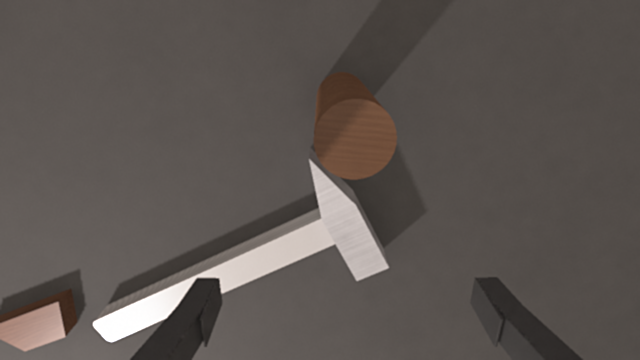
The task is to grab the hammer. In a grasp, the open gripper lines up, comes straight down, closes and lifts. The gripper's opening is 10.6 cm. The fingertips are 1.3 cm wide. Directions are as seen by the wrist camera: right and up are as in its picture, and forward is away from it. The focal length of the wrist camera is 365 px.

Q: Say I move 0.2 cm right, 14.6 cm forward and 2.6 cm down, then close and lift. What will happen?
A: A finger hits the hammer on the way in.

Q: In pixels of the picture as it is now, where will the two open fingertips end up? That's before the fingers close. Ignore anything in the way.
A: [271, 268] and [400, 268]

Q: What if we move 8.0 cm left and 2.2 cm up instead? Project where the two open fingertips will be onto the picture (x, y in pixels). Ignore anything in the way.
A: [31, 237] and [281, 237]

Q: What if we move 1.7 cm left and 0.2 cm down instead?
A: [181, 295] and [432, 294]

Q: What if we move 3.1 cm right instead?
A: [293, 290] and [544, 290]

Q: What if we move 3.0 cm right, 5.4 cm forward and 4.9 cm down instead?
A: [299, 347] and [485, 347]

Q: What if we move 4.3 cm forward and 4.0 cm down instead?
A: [242, 340] and [438, 340]

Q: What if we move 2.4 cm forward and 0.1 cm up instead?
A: [234, 273] and [450, 273]

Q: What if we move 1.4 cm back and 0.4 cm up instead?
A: [211, 290] and [488, 289]
